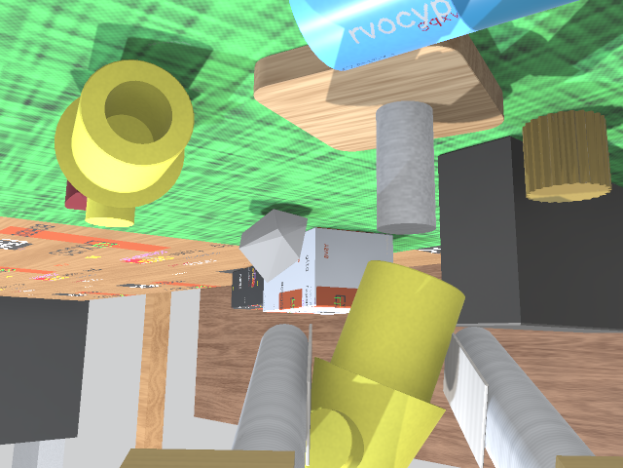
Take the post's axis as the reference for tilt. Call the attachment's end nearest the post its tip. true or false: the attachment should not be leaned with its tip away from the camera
true
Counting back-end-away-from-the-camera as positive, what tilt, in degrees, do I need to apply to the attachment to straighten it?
4 degrees
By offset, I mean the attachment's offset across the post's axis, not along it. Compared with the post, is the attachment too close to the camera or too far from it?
Too far
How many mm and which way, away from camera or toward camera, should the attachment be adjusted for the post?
2.2 mm toward the camera.
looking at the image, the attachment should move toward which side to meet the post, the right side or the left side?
the left side
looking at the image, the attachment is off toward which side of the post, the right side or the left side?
the right side
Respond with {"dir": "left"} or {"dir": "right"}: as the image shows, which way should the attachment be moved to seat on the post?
{"dir": "left"}
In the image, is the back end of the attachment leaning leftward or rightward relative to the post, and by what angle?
Leftward, 20°
